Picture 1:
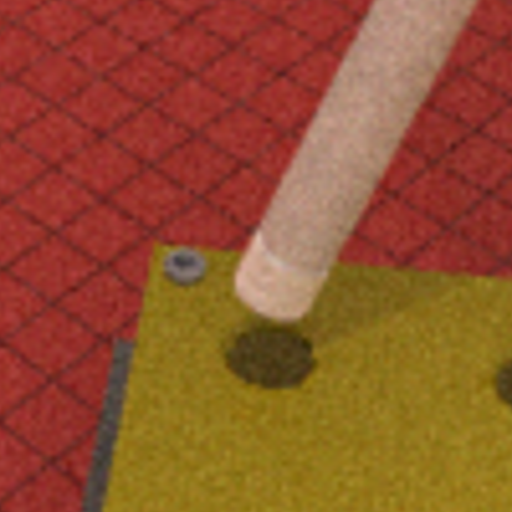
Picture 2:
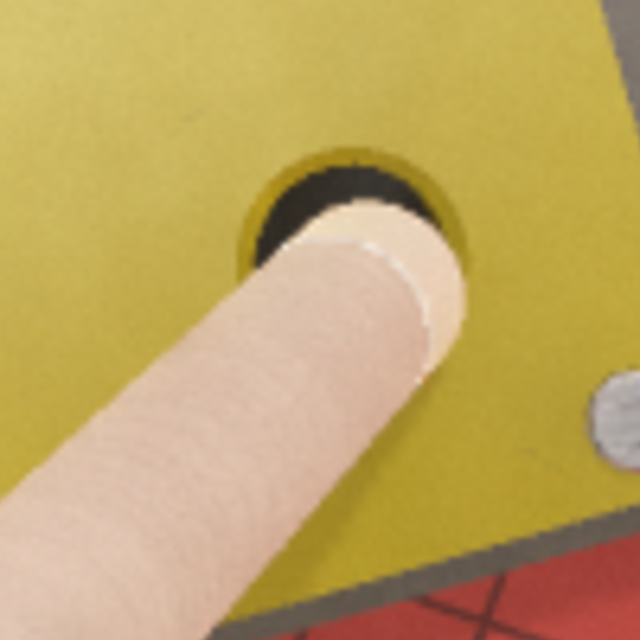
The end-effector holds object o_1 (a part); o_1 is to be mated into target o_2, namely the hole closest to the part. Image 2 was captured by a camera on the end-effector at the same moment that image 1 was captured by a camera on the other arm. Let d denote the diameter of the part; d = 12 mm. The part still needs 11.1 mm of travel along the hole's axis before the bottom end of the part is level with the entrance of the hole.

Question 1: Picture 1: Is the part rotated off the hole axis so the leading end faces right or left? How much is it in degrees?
19 deg left
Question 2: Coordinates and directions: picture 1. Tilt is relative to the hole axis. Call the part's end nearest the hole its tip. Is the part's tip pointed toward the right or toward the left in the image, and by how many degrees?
Toward the left, 19°
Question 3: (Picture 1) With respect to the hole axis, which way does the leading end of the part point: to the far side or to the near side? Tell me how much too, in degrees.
4 deg to the near side
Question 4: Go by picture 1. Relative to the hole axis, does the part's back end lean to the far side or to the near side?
Far side
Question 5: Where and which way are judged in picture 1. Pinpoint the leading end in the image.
(270, 294)
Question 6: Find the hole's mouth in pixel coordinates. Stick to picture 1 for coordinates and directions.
(272, 352)
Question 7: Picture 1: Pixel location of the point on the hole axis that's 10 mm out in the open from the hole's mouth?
(274, 305)
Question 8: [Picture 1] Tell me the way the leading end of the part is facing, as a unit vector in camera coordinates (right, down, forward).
[-0.32, 0.76, 0.57]
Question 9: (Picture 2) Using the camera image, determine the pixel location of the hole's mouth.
(352, 263)
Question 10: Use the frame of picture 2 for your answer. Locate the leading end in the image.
(376, 289)
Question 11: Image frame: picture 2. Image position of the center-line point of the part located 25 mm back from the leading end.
(271, 397)
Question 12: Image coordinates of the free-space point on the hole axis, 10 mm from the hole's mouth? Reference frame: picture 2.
(358, 276)
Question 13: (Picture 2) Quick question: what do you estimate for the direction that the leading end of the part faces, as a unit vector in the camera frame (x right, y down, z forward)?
[0.32, -0.19, 0.93]
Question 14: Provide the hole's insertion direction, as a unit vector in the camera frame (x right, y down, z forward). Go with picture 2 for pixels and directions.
[0.04, -0.03, 1.00]
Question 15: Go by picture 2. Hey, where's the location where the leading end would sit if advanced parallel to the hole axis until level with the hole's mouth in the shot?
(368, 274)
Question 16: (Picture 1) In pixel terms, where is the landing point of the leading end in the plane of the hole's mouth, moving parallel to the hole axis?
(267, 346)
